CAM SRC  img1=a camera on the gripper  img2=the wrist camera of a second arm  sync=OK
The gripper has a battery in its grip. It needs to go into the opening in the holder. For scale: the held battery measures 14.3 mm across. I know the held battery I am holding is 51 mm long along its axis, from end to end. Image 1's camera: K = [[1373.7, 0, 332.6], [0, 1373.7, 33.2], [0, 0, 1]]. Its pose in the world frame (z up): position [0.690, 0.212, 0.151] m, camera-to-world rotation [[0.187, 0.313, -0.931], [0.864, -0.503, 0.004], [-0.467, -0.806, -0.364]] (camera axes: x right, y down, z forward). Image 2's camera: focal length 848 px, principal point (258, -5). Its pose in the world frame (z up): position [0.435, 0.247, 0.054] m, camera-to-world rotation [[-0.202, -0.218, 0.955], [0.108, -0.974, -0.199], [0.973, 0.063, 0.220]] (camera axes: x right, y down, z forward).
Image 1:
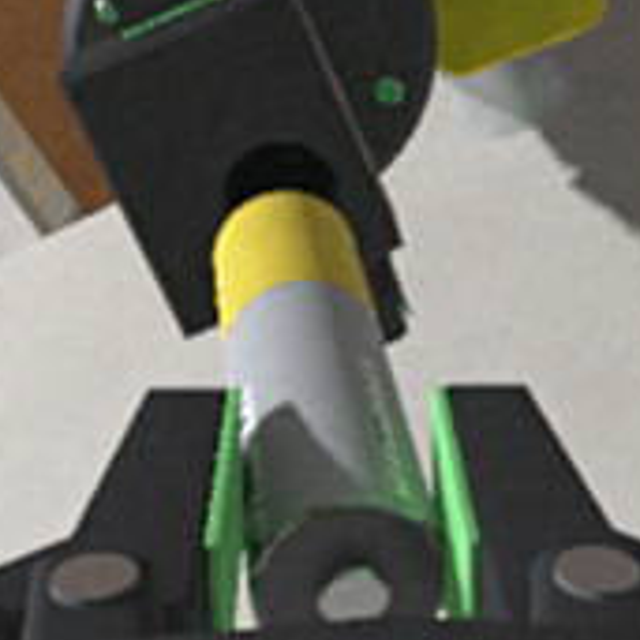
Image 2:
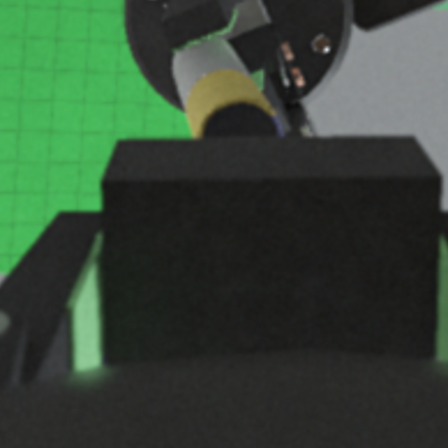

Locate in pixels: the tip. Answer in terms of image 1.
(284, 253)
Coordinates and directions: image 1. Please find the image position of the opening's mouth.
(281, 199)
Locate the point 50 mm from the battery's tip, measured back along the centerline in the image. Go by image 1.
(351, 588)
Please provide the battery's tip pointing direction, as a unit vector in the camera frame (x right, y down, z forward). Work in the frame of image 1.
[-0.13, -0.31, 0.94]
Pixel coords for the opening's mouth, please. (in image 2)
(218, 220)
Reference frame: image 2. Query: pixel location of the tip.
(240, 140)
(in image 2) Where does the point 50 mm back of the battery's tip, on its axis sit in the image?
(204, 65)
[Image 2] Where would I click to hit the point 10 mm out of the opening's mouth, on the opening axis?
(218, 192)
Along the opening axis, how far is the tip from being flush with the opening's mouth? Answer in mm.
29.0 mm
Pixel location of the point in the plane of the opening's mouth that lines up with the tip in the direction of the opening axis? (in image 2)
(243, 209)
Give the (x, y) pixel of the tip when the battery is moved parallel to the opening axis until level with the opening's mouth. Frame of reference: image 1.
(280, 170)
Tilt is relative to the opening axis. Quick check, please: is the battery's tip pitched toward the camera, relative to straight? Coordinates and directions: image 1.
Yes
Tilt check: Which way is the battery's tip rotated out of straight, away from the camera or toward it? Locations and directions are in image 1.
The tip is rotated 7° toward the camera.
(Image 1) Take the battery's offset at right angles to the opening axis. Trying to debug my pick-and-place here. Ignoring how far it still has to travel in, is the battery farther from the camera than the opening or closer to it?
Closer
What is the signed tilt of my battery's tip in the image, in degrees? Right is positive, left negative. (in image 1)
-4°
